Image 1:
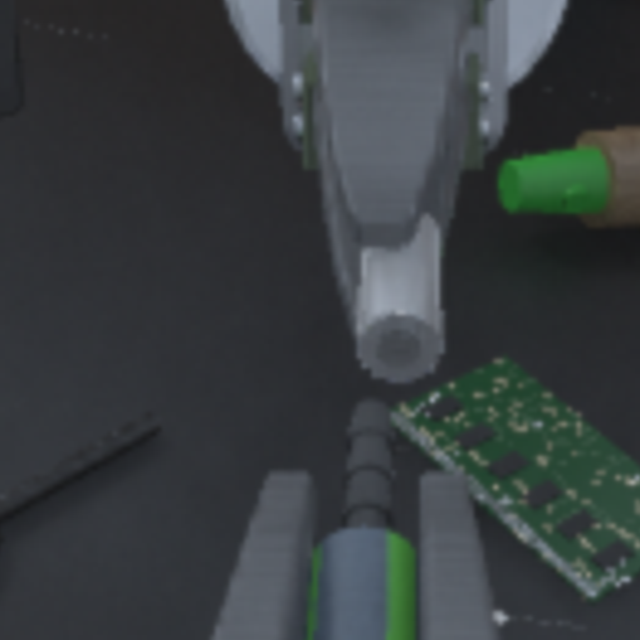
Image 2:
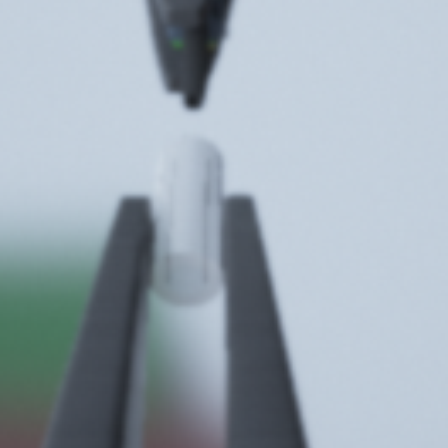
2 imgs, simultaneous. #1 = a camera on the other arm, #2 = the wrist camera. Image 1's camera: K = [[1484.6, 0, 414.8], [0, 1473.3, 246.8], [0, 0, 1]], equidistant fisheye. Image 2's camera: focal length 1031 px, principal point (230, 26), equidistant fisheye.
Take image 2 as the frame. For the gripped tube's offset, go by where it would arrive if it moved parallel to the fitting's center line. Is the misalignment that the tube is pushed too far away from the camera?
Yes
